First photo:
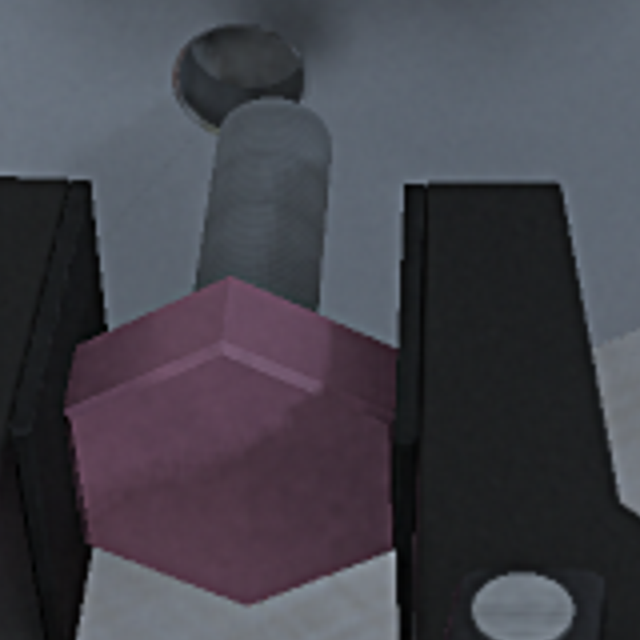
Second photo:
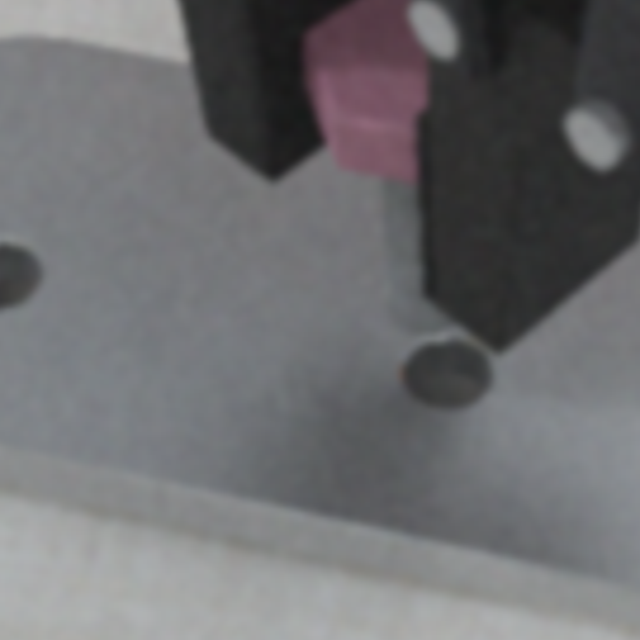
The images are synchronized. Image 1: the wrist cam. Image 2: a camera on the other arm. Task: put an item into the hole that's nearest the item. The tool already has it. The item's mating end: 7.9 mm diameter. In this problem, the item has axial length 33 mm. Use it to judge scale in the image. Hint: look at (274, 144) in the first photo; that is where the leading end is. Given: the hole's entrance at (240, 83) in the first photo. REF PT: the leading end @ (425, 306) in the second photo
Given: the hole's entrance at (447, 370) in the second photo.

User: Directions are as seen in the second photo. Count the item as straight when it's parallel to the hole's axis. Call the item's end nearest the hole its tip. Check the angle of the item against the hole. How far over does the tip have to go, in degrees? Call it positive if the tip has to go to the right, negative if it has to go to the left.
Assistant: +2°

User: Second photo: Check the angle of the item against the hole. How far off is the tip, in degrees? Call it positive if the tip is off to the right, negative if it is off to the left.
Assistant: -2°

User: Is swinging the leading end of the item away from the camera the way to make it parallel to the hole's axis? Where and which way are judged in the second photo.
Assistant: Yes

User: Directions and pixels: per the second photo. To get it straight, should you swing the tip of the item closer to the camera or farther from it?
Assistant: farther

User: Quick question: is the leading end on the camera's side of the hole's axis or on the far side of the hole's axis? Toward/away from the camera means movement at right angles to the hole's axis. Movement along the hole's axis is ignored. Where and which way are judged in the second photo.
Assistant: Far side

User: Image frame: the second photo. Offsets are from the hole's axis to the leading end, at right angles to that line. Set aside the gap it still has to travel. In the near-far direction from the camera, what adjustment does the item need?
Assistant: Move it nearer the camera.

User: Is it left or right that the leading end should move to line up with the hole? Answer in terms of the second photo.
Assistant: Right

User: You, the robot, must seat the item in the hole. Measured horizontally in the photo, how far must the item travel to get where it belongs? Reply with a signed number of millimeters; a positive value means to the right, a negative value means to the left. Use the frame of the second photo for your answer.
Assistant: +1.9 mm
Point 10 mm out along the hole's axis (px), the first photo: (228, 163)
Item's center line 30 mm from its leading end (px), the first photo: (238, 453)
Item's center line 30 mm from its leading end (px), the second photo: (425, 78)
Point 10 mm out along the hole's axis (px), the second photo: (445, 307)
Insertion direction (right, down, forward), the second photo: [-0.05, 0.55, 0.84]
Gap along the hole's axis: 7.5 mm
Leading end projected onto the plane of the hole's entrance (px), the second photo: (427, 353)
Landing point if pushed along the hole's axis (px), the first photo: (282, 85)

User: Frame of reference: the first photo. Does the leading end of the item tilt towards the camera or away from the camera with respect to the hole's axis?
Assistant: Towards
